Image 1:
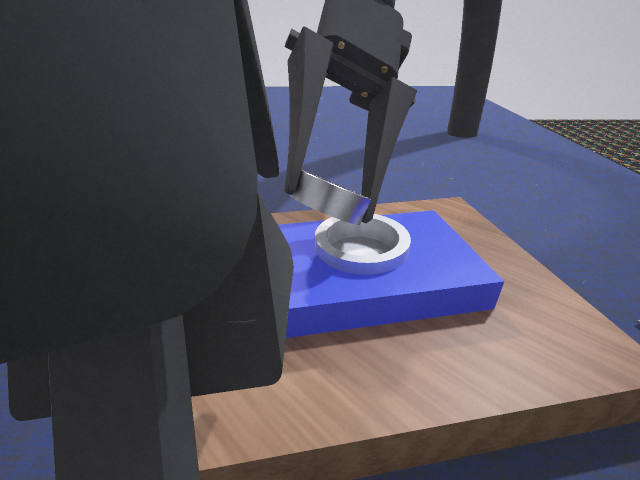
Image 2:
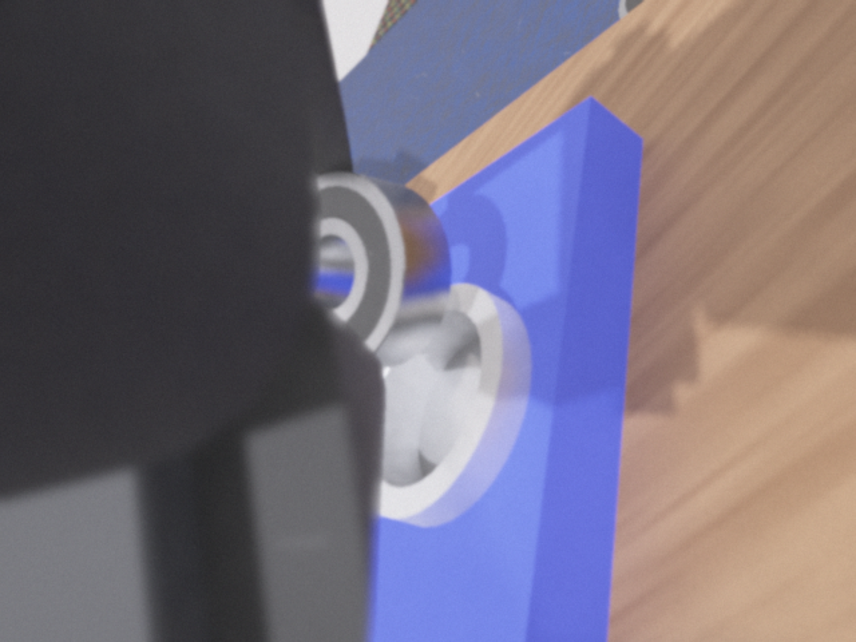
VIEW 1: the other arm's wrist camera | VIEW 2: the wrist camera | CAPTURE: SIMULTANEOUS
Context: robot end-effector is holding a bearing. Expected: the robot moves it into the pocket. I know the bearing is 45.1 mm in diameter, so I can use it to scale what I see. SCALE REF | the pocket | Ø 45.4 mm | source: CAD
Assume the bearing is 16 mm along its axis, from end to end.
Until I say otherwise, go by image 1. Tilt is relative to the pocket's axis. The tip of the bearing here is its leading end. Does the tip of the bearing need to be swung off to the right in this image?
Yes.

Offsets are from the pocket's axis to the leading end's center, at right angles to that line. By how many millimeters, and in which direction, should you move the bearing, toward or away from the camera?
5 mm away from the camera

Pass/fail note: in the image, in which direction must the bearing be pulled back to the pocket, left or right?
Right

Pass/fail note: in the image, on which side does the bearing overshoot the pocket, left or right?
Left

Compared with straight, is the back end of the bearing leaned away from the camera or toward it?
Away from the camera

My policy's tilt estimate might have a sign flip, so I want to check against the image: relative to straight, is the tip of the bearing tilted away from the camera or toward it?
The tip is tilted toward the camera.
